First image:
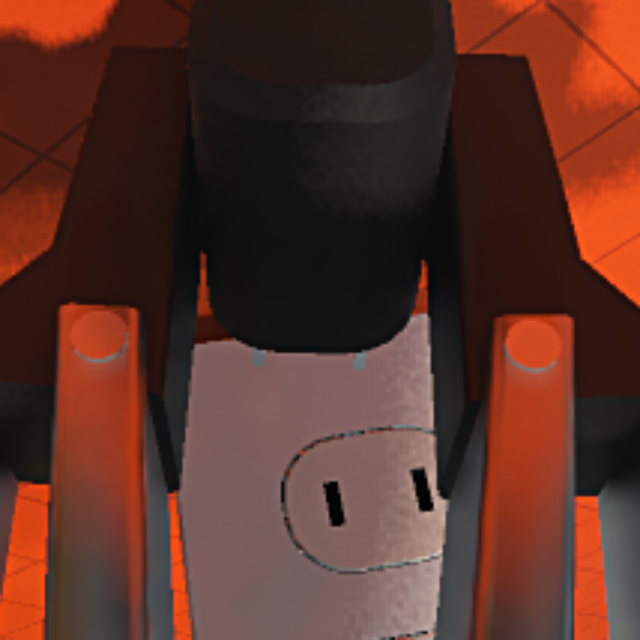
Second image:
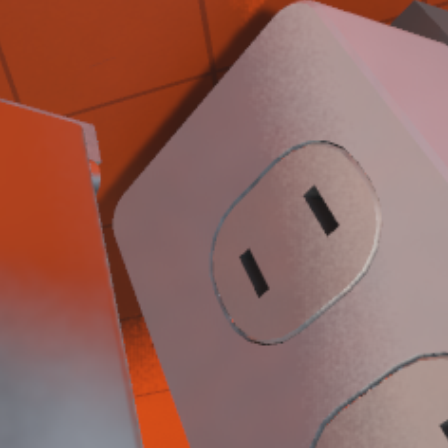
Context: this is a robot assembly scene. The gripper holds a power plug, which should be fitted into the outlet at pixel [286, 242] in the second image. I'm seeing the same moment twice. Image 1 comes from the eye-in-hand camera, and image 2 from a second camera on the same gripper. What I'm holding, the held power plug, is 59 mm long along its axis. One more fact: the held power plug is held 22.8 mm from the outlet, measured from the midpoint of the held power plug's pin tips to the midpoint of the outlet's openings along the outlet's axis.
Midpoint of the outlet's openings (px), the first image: (378, 496)
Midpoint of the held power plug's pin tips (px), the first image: (309, 348)
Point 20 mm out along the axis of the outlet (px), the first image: (390, 436)
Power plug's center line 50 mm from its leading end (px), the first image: (320, 79)
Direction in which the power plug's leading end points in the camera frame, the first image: [0.02, 0.71, 0.71]
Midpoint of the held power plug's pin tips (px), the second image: (70, 172)
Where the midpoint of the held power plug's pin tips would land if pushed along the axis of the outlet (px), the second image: (210, 210)
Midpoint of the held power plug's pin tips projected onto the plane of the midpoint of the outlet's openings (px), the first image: (306, 426)
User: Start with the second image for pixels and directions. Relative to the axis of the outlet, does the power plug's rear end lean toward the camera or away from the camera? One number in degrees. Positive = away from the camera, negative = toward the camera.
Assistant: -0.2
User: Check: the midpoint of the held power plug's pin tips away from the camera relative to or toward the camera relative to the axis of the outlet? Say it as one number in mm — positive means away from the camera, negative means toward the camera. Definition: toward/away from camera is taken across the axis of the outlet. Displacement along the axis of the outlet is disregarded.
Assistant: 15.3
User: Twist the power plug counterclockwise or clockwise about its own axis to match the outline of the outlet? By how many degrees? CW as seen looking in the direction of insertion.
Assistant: Counterclockwise, 10.4°
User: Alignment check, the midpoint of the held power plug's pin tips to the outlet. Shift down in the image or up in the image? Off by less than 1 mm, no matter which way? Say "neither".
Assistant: Down
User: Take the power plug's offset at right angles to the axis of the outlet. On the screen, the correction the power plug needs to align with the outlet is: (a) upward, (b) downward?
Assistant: (b) downward
